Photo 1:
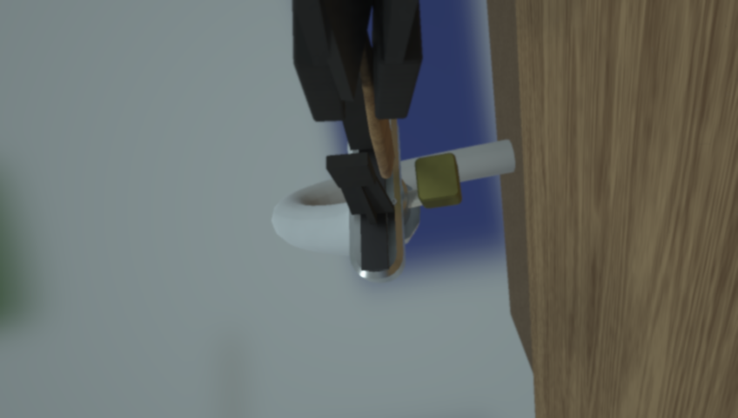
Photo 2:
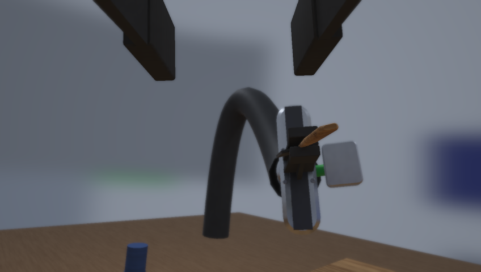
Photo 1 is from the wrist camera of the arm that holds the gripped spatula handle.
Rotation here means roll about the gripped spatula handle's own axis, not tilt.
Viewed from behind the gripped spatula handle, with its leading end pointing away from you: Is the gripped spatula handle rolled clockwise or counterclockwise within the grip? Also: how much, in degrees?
12 deg clockwise

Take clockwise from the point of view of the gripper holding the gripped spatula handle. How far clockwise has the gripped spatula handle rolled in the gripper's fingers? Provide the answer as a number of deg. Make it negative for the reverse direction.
12

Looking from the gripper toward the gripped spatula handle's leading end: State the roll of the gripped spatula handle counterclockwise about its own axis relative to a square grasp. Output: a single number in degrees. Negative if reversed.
-12
